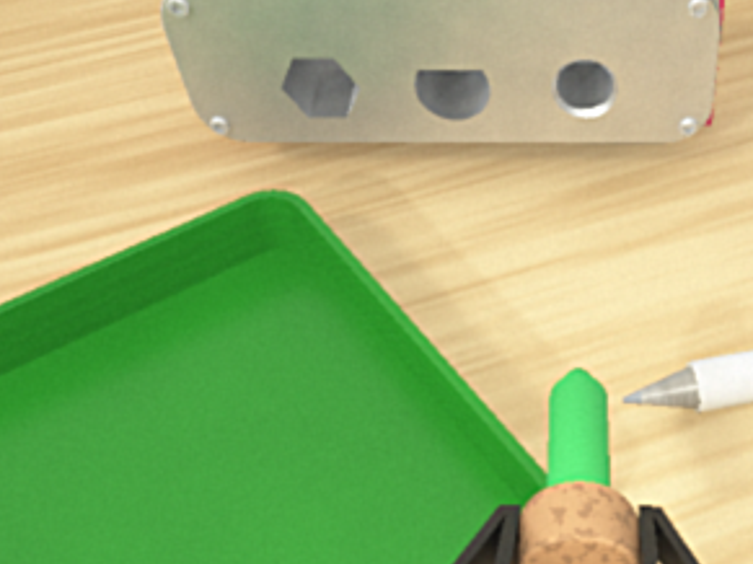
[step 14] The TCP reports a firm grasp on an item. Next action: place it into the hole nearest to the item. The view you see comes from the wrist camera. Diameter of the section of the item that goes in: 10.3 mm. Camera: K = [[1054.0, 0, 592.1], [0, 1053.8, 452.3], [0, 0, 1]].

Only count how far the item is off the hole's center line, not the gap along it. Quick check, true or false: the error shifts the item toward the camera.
True

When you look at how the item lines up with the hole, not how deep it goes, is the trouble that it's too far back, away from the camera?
No

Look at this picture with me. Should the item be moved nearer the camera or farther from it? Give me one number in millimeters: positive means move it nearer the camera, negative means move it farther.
-3.2 mm

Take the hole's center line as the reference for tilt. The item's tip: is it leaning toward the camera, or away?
away

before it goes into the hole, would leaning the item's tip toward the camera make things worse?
no

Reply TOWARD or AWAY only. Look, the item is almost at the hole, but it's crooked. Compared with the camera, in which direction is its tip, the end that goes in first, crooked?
AWAY
